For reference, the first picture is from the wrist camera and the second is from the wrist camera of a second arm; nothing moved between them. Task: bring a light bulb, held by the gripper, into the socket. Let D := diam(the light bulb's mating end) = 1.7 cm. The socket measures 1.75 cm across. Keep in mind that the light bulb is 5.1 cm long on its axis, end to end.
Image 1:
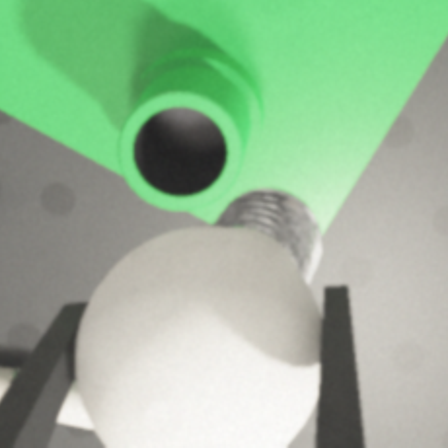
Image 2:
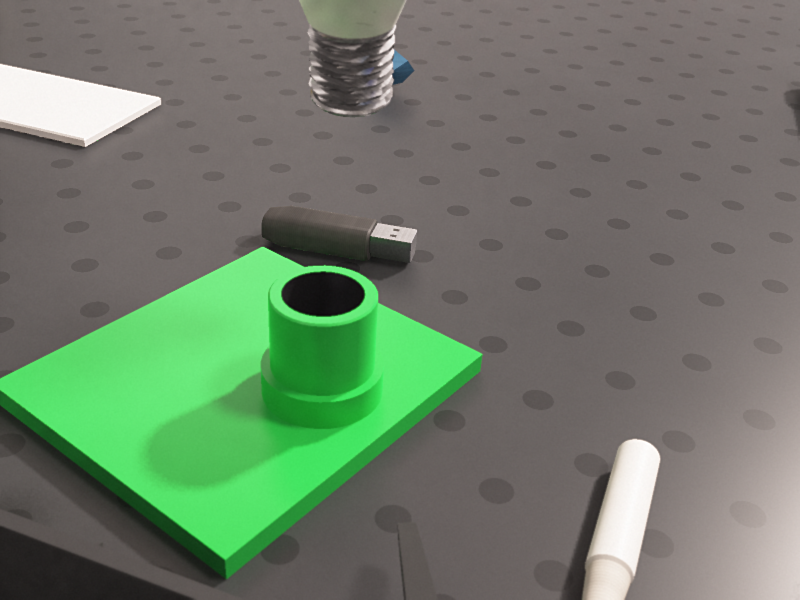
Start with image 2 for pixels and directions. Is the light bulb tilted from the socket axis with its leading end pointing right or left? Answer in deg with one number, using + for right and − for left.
0.8
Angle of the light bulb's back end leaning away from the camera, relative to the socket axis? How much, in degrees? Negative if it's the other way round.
-9.8
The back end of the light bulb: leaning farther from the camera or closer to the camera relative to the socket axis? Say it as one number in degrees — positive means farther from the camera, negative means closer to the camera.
-9.8
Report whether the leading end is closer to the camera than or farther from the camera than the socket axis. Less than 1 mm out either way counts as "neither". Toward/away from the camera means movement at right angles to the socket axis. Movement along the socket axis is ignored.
farther
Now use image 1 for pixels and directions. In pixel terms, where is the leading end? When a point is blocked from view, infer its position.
x=270, y=235
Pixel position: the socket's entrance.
x=180, y=152
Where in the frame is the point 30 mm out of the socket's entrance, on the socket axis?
x=154, y=213
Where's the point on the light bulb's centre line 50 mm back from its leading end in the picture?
x=167, y=412
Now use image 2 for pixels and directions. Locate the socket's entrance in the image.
x=323, y=293
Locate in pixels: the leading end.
x=351, y=96
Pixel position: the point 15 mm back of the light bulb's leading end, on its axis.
x=351, y=27
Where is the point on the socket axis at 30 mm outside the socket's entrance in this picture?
x=324, y=159
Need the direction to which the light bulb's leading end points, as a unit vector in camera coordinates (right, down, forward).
[-0.05, 0.73, 0.68]
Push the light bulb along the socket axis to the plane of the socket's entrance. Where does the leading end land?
x=347, y=249
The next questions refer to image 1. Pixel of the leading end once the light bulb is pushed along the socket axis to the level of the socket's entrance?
x=283, y=160
